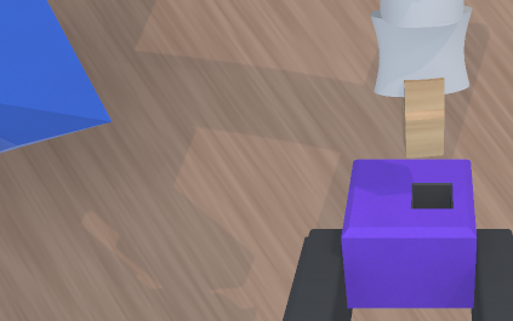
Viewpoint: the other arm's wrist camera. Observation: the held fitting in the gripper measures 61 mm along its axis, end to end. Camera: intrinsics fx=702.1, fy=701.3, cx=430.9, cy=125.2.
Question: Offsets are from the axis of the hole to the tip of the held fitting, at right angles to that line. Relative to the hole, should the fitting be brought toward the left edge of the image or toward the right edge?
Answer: It should be brought toward the right edge.
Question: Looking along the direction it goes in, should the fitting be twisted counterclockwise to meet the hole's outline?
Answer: No.
